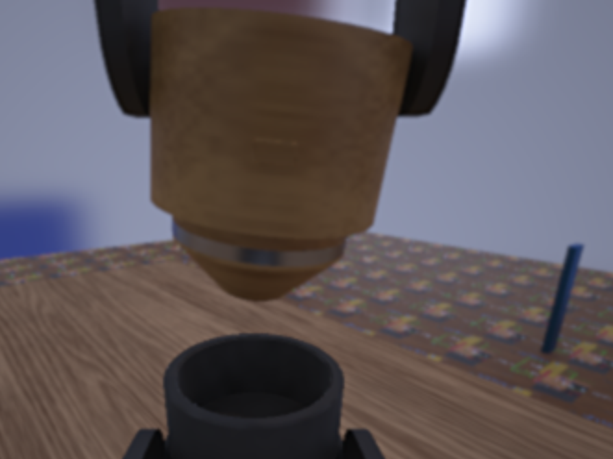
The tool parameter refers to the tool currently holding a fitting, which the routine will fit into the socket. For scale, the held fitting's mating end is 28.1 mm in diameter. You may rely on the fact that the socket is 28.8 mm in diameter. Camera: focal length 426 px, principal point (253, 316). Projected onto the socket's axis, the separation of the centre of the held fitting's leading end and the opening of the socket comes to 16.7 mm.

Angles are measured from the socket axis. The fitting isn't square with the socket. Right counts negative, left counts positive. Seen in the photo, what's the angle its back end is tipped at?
-6°

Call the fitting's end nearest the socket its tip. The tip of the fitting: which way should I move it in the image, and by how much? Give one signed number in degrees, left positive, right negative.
-6°

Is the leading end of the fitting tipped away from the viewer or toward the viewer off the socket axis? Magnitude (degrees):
4 degrees away

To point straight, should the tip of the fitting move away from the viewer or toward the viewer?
toward
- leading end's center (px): (253, 287)
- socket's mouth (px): (253, 370)
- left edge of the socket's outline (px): (177, 370)
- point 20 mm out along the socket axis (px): (253, 268)
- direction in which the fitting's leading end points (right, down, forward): [-0.10, 0.88, 0.45]
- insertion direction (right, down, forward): [0.00, 0.92, 0.39]
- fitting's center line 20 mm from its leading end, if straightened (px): (253, 165)
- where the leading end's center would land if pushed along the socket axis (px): (253, 370)
